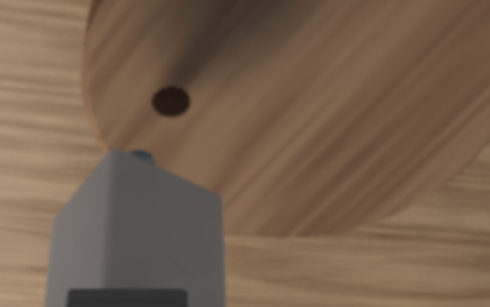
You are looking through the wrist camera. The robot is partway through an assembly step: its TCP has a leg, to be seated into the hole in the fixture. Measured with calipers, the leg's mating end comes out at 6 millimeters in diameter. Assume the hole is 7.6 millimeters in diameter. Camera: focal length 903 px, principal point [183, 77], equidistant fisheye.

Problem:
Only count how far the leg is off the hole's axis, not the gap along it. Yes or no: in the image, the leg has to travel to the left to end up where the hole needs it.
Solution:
No
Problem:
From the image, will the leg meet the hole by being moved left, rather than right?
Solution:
No
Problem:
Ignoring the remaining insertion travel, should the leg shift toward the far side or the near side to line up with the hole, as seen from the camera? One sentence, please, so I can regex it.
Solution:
It should shift toward the near side.
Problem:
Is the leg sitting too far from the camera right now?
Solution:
Yes
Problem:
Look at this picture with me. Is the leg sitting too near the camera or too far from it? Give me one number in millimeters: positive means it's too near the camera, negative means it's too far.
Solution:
-7 mm
